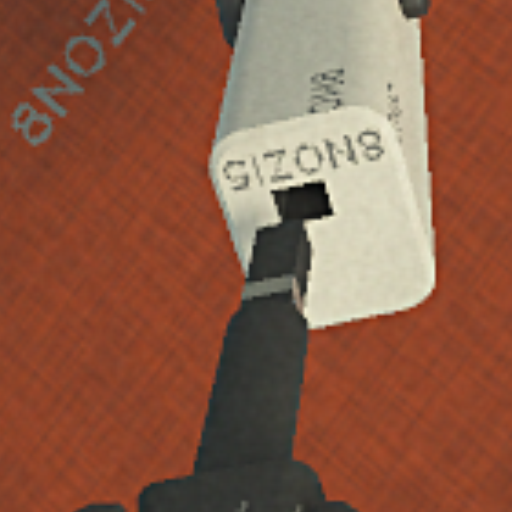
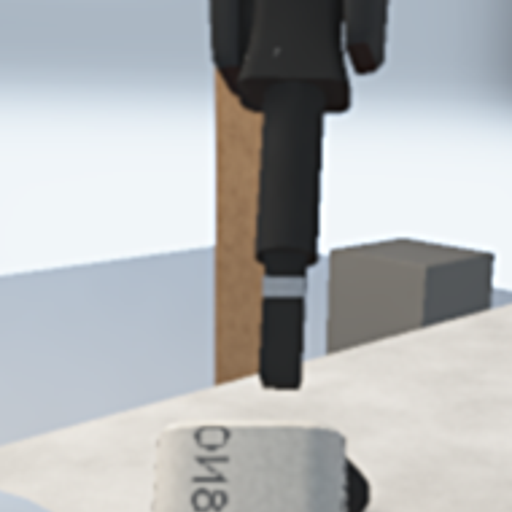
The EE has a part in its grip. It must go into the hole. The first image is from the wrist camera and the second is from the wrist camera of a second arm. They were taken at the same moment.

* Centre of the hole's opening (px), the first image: [302, 203]
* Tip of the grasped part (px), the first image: [285, 235]
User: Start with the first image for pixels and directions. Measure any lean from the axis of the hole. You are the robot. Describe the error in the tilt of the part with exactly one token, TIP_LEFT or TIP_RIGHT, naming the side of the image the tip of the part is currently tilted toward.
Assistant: TIP_RIGHT
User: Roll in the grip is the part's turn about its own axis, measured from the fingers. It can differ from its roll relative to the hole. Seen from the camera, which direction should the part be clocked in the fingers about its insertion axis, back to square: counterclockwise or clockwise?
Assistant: clockwise
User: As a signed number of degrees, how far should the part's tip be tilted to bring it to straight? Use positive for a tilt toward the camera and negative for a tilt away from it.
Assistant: +2°
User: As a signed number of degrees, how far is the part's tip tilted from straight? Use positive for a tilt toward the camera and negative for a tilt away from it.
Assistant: -2°
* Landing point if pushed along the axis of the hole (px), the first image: [289, 199]
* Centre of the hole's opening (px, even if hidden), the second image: [268, 444]
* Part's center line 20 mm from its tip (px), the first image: [255, 396]
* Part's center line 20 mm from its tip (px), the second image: [289, 191]
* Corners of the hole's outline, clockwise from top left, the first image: [272, 191], [322, 180], [333, 214], [283, 225]
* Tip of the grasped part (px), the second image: [280, 386]
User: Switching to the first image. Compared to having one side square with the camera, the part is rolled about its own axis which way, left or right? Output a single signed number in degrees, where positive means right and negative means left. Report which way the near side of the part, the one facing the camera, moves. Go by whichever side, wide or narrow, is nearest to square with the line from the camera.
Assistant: -25
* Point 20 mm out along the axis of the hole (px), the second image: [273, 248]
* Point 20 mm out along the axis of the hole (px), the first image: [288, 357]
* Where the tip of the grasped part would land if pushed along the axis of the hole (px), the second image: [278, 442]
